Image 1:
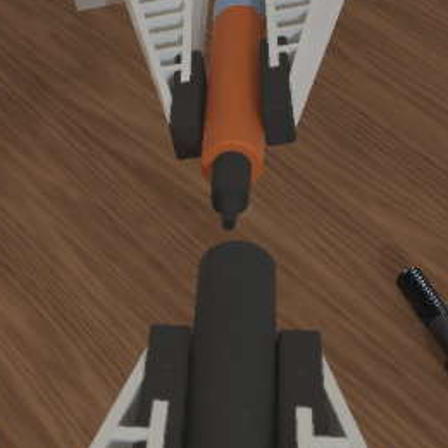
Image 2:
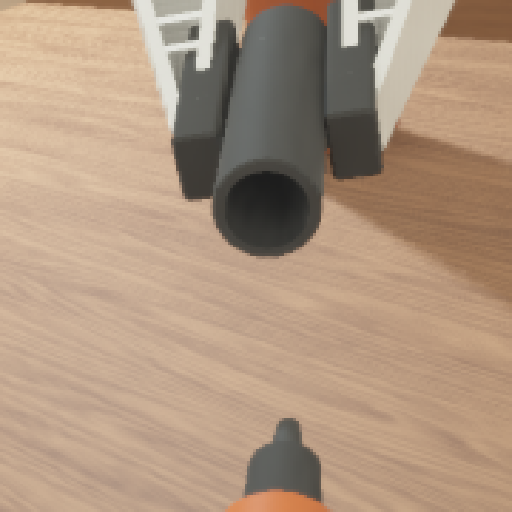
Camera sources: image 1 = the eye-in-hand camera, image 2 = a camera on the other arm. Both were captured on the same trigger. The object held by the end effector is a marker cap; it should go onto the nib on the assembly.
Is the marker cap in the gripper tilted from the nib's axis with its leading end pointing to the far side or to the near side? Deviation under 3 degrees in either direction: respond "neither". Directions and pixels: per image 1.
neither
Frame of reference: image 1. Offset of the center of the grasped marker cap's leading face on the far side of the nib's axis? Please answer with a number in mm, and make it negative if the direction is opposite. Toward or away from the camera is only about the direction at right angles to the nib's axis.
-12.9
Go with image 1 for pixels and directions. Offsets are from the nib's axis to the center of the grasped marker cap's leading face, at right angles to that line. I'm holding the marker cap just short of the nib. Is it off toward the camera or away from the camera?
It's off toward the camera.
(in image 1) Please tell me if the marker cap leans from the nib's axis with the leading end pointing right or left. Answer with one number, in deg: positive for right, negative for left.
0
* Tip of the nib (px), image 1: (228, 225)
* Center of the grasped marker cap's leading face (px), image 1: (237, 269)
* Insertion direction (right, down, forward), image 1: [0.10, -0.72, 0.69]
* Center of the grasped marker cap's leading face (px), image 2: (266, 210)
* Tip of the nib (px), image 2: (288, 427)
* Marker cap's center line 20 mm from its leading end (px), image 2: (275, 136)
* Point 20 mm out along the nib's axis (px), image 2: (296, 330)
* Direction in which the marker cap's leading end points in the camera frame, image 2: [-0.14, 0.65, -0.75]
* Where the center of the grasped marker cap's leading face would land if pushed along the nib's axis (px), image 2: (251, 332)
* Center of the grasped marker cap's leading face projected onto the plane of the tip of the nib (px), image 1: (240, 173)
